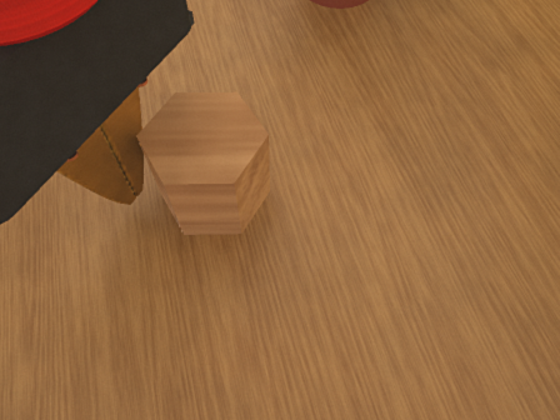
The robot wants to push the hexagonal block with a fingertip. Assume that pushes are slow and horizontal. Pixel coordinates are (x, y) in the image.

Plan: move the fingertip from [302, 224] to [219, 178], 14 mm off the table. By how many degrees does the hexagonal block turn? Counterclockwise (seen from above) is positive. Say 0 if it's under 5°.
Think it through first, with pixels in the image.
In the image, it goes mostly left.
The center of mass is at [209, 166]. Projected to the push's height, it's at [211, 174].
The push's line passes through the center of mass.
Pushing left, through the center of mass, slides it with almost no turn.
Answer: 0
